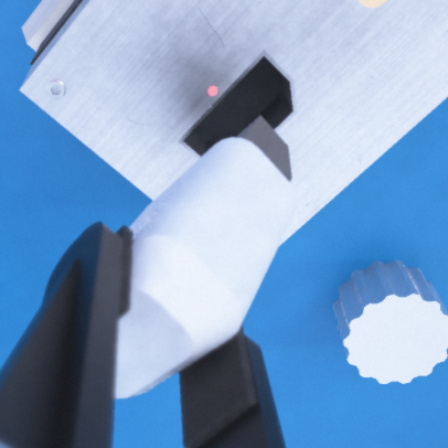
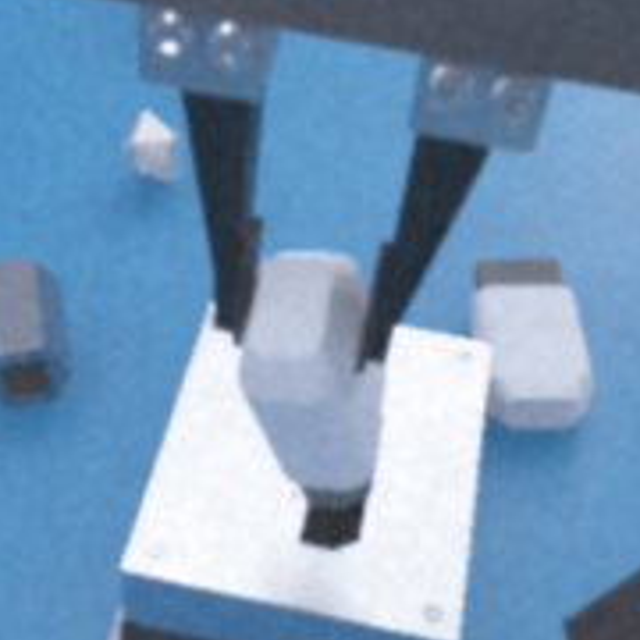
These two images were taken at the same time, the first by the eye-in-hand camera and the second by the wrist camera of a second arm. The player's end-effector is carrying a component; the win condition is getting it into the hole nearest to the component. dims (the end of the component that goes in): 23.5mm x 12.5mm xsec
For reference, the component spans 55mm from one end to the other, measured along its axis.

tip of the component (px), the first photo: (238, 178)
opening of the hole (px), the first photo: (243, 119)
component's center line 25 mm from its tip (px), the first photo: (196, 240)
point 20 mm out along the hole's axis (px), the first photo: (255, 154)
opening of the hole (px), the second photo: (336, 504)
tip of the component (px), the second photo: (347, 453)
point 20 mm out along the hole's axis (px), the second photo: (349, 445)
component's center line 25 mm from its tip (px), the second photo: (324, 393)
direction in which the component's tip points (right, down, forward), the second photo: [0.23, 0.49, 0.84]
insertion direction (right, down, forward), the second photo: [-0.07, 0.68, 0.73]
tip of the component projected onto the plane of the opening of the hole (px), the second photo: (333, 522)
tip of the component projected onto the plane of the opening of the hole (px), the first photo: (227, 136)
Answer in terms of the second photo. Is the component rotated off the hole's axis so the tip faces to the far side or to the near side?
far side
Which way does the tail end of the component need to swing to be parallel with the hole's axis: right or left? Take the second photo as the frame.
right
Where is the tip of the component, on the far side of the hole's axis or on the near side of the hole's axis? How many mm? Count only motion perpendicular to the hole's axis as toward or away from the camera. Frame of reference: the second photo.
5 mm to the near side
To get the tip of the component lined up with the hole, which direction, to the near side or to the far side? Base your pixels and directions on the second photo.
far side
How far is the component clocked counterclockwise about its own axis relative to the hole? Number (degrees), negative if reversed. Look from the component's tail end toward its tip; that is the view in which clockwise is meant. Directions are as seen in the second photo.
0
